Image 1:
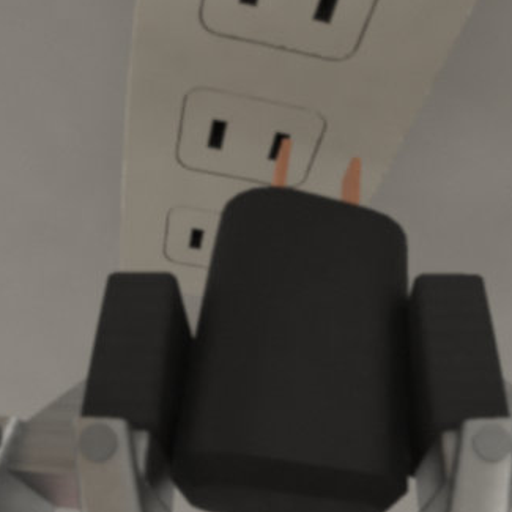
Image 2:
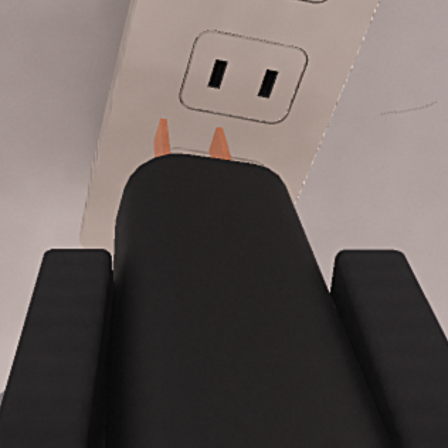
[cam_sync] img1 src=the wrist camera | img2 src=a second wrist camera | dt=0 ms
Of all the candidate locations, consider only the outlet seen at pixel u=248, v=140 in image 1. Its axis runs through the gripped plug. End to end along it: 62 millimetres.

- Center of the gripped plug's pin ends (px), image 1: (317,159)
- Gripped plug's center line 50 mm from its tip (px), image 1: (291,424)
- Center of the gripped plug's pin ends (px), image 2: (188,133)
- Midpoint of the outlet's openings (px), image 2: (242,79)
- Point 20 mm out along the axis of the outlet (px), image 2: (261,139)
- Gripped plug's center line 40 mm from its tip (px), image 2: (223,344)
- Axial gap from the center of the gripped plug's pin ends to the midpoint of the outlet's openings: 11 mm
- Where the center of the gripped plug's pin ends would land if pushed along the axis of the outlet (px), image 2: (185,100)
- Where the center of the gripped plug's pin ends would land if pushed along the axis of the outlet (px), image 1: (319,120)

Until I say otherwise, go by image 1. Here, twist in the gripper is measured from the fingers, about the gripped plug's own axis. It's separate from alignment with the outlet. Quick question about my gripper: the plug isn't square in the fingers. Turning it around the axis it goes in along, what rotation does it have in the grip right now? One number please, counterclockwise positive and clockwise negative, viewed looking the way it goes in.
-14°

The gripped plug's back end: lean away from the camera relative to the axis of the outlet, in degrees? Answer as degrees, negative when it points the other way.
1

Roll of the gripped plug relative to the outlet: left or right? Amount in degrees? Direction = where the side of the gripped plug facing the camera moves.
0 deg

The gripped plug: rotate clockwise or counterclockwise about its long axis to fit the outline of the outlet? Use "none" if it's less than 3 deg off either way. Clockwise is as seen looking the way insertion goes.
none

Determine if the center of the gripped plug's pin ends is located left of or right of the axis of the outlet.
Right

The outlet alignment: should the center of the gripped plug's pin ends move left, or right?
Left

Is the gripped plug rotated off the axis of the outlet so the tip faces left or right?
Right

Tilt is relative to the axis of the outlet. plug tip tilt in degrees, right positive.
3

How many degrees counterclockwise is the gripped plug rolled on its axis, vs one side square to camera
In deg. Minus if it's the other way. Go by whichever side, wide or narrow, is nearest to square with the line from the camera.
-12

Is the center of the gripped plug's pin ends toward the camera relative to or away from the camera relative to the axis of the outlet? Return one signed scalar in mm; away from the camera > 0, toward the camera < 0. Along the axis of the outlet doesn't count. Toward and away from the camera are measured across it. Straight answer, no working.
-7

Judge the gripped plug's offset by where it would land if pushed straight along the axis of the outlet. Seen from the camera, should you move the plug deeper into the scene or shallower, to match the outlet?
Deeper
